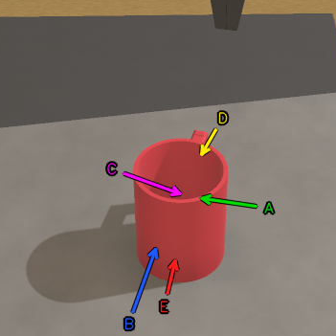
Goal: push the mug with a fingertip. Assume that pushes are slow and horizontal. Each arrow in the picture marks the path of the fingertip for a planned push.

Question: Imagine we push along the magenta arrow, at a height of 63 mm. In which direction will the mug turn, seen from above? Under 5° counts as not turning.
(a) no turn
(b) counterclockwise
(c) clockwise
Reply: b
